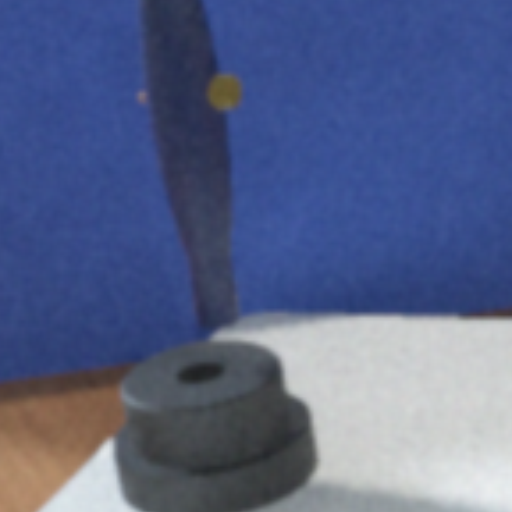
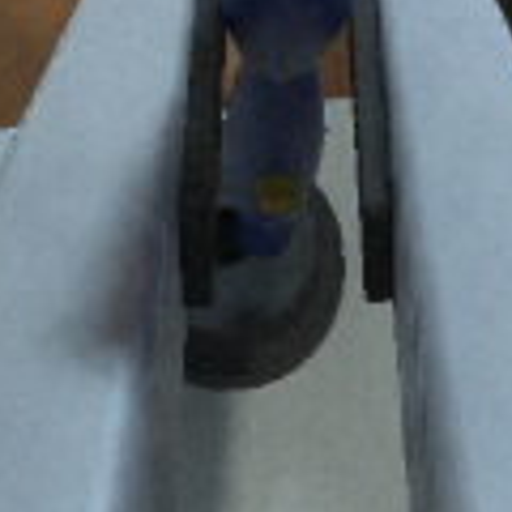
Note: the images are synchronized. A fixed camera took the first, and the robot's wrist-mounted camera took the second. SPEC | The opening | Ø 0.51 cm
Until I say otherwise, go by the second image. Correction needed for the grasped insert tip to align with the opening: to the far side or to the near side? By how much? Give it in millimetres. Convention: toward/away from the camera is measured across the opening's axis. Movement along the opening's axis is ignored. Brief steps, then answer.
The second image: tip at [264, 232], opening at [226, 236]
The first image: tip at [218, 322], opening at [200, 372]
Let g be the gap along the axis, d the offset away from the second image's camera, and s the offset to the right in the second image
s ≈ 3.2 mm
In the second image it looks -0.2 mm out along the axis: 0.29 g + 0.96 d - 0.03 s = -0.2
In the first image it looks 4.6 mm out along the axis: 0.92 g + 0.18 d + 0.36 s = 4.6
Solving: g = 4.0 mm, d = -1.3 mm
=> far side, 1.3 mm

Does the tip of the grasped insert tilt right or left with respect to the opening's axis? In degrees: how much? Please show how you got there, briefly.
Tip at [264, 232]
30 mm back along its center line: [276, 102]
If it were straight, that would be at [251, 103]
The difference has a component of 24.3 px right
At about 14.18 px/mm, that's 24.3 / 14.18 = 1.7 mm
Its top leans asin(1.7 / 30) = 3° that way, so its tip points left
=> left, 3°

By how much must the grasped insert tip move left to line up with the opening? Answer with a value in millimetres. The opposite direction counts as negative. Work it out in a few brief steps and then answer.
Tip at [264, 232], opening at [226, 236]
Gap along the axis ≈ 4.0 mm
Pushed straight in, it lands at [266, 247]
Its miss has a component of 38.2 px right
Scale that way ≈ 11.77 px/mm
Offset = 38.2 / 11.77 = 3.2 mm
=> +3.2
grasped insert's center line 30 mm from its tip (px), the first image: [173, 29]
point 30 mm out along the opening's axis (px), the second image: [207, 112]
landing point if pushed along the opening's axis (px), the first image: [225, 358]
